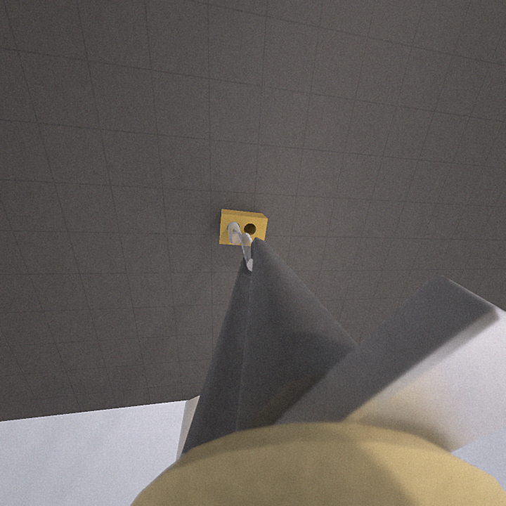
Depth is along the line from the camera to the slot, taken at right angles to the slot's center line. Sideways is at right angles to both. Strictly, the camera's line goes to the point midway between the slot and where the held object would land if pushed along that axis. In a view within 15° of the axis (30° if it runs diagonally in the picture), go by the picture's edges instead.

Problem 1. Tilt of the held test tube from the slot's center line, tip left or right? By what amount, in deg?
0°
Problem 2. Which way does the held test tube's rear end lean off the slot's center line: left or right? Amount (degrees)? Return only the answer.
0°
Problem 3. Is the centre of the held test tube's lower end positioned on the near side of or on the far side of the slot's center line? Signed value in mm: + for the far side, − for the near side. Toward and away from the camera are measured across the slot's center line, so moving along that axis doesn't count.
6
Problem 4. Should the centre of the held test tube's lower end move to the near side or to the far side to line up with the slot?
near side
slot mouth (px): (250,229)
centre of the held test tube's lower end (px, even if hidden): (245,238)
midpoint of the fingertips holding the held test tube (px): (253,252)
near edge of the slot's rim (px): (247,223)
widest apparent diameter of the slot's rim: 12 px
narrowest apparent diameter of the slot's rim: 12 px
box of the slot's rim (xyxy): [243, 223, 256, 235]
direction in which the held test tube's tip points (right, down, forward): [-0.15, -0.35, 0.93]
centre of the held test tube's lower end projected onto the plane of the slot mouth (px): (245,238)
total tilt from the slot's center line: 0°
